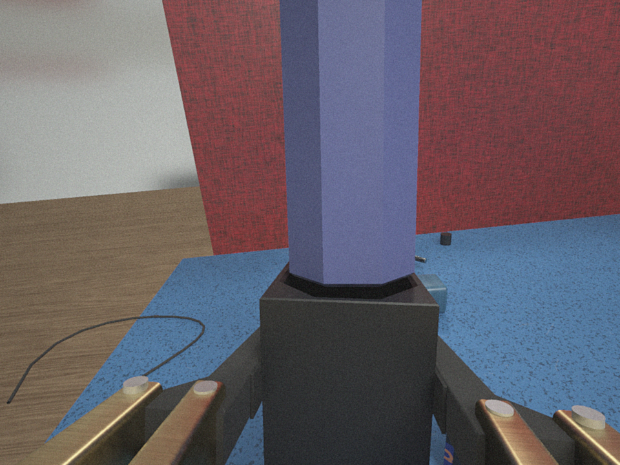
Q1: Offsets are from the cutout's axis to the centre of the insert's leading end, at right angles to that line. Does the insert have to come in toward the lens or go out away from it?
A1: in
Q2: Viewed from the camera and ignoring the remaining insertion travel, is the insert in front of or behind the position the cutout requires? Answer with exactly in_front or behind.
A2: behind
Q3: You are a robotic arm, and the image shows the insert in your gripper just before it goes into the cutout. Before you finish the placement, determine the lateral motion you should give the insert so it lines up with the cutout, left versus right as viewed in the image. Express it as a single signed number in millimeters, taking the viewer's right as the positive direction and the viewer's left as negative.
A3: -1 mm
